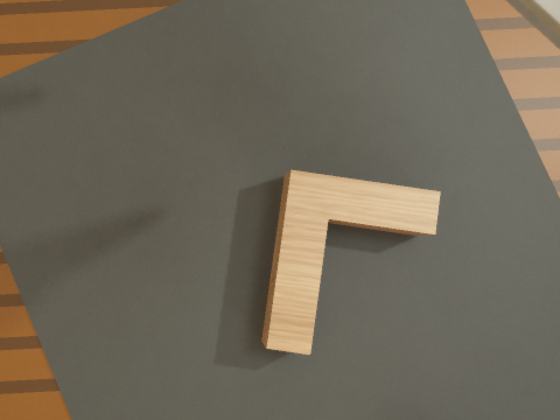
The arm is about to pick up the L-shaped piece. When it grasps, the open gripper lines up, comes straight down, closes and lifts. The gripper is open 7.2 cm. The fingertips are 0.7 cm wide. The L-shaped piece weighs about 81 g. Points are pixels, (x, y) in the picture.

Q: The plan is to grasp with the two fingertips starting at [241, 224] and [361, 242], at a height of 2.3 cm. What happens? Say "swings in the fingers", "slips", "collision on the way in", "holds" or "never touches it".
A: holds
